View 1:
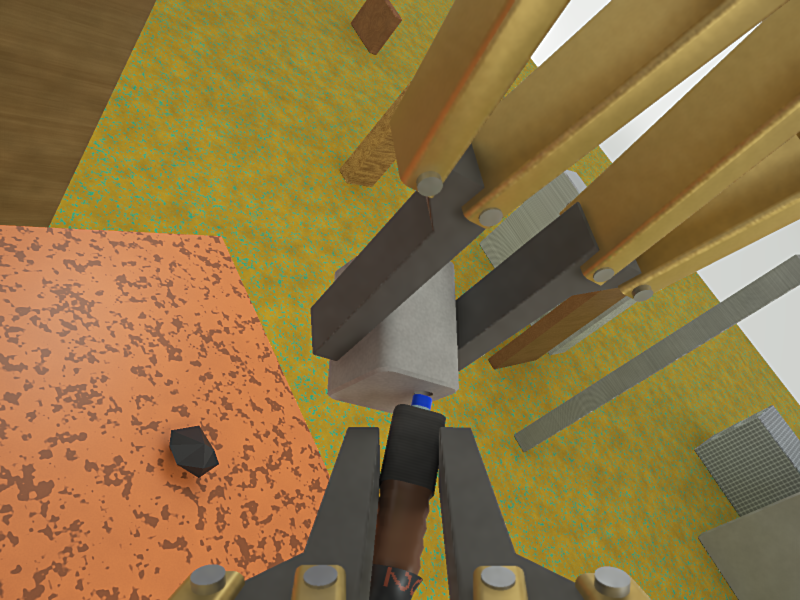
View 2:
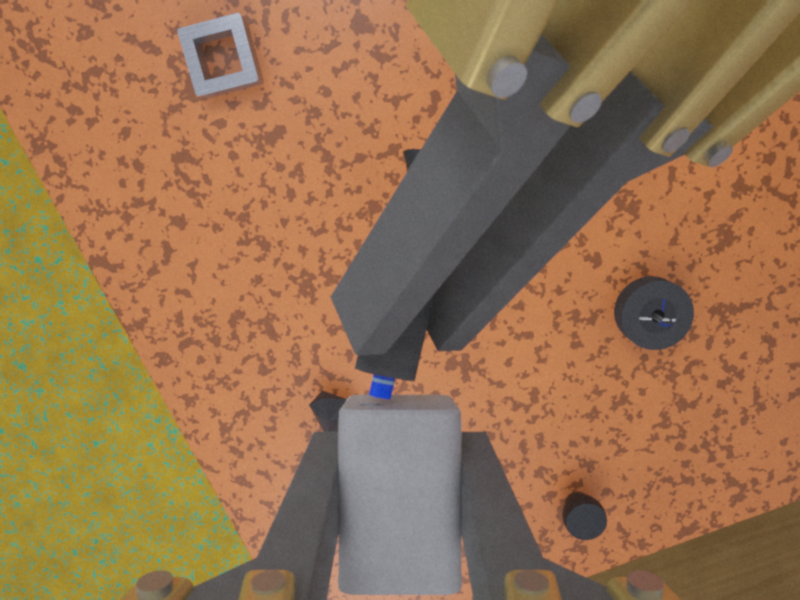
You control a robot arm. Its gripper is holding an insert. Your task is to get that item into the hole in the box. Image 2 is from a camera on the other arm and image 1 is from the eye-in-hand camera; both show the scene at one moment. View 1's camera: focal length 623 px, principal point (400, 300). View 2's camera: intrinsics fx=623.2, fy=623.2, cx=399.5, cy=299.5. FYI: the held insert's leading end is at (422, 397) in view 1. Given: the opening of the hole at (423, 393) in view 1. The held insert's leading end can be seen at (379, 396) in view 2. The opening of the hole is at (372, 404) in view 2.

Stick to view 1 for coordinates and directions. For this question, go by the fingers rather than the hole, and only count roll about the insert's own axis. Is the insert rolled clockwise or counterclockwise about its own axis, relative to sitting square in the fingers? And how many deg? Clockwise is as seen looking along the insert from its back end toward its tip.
13.1° clockwise
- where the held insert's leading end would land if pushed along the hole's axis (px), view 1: (422, 390)
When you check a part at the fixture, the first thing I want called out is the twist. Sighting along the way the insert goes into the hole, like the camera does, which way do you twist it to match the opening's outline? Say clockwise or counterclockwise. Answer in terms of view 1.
clockwise
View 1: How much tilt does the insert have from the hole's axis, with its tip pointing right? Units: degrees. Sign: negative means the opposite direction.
9.9
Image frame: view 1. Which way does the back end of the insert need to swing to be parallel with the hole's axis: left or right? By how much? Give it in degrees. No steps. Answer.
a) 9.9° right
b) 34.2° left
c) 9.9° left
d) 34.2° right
a
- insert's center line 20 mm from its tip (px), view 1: (408, 476)
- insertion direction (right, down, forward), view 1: [0.01, -0.89, 0.46]
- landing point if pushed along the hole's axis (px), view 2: (379, 405)
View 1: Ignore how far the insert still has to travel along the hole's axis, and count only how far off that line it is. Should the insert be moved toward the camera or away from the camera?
away from the camera
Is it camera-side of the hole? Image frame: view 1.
Yes.
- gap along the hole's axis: 0.18 cm
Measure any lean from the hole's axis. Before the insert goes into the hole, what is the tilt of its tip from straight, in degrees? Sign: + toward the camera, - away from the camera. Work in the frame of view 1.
-8.2°
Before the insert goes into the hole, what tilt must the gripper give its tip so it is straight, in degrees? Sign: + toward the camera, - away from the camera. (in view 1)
+8.2°
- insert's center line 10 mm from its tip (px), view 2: (390, 349)
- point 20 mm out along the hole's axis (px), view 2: (372, 309)
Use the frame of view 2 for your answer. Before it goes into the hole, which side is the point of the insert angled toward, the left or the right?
It's angled toward the left.
